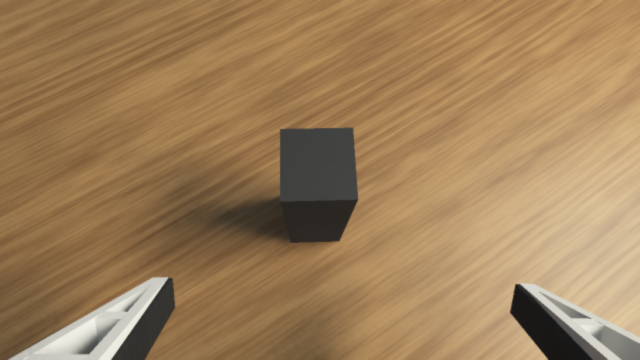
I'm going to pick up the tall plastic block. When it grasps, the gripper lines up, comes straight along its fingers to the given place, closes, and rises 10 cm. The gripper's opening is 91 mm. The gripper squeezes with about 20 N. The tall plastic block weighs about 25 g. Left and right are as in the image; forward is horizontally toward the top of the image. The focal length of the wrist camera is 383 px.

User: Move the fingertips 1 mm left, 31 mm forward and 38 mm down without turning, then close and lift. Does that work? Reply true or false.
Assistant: true

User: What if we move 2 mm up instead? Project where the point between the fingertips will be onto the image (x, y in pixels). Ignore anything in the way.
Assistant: (345, 295)

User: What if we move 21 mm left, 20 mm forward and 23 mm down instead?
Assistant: (277, 237)

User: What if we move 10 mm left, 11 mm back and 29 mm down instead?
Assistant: (305, 332)

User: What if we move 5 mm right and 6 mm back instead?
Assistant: (366, 320)

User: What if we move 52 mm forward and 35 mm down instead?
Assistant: (334, 164)
